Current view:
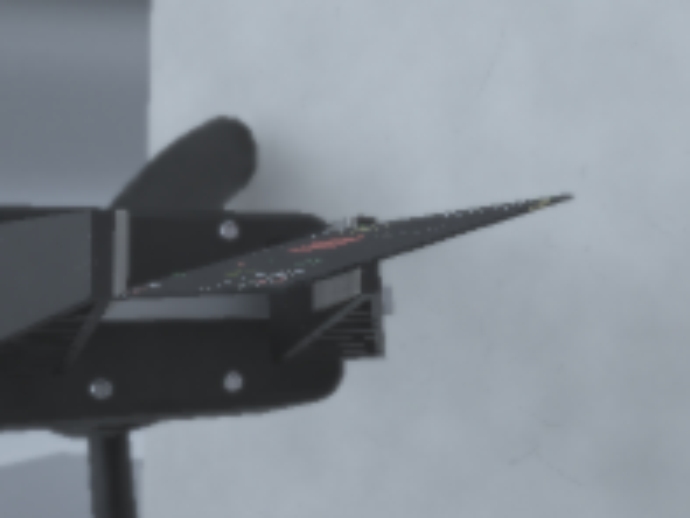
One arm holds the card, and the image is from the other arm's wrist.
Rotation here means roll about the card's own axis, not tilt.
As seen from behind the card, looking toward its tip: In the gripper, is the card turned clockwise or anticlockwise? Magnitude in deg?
clockwise, 16°

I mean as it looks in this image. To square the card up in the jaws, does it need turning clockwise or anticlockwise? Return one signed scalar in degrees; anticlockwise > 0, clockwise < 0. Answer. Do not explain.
-16

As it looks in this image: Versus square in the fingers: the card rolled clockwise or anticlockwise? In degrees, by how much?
anticlockwise, 16°
